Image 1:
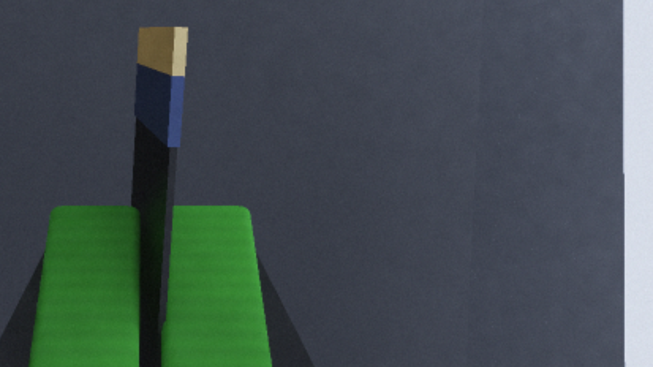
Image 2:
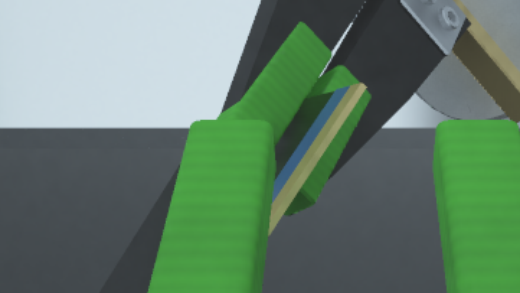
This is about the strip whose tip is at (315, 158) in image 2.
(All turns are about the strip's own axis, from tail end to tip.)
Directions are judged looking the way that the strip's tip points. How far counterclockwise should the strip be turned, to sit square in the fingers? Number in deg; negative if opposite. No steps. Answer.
7
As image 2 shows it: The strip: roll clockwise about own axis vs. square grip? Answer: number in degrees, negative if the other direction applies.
-7
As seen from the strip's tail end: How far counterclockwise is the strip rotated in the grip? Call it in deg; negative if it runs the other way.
-7
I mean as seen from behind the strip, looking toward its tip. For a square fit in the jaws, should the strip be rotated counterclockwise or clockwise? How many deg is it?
7 deg counterclockwise
